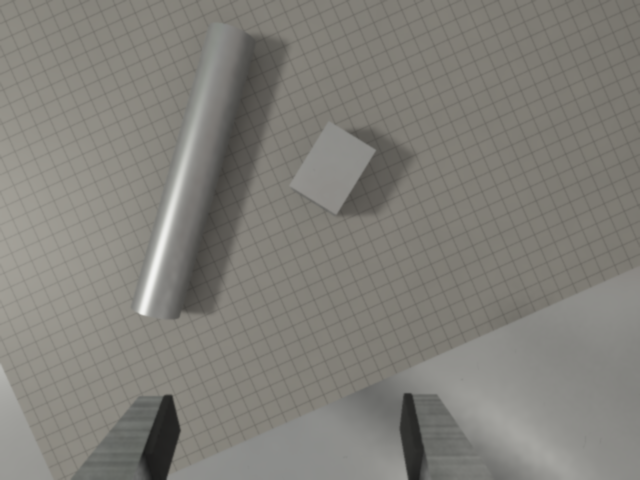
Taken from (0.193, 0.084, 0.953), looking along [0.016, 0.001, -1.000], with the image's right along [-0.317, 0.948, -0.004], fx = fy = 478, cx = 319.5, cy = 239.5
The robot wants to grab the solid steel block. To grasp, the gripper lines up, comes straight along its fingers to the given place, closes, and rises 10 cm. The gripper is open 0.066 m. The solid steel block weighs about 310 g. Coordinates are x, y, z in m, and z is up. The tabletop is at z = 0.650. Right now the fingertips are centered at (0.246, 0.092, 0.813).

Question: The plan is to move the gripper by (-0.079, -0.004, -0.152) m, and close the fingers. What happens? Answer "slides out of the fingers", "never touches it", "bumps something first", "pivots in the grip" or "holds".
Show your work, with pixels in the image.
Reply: Open fingertips: (286, 195) and (394, 194)
Their height above the table: 0.011 m
Way in: clear.
The fingers overlap it by 0.021 m from their tips.
Width at the pads: 0.036 m
Once gripped, the pads press on it about 15° from head-on.
Weight: about 310 g
Center of mass: (332, 171)
The pads can hold that.
Answer: holds

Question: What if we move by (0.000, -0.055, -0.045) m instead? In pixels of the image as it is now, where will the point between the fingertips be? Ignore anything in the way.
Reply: (162, 323)

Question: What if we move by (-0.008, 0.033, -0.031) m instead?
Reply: (387, 387)

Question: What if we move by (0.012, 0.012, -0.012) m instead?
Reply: (313, 444)

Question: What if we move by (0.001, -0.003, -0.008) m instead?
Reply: (281, 402)

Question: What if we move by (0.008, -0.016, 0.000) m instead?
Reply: (228, 419)
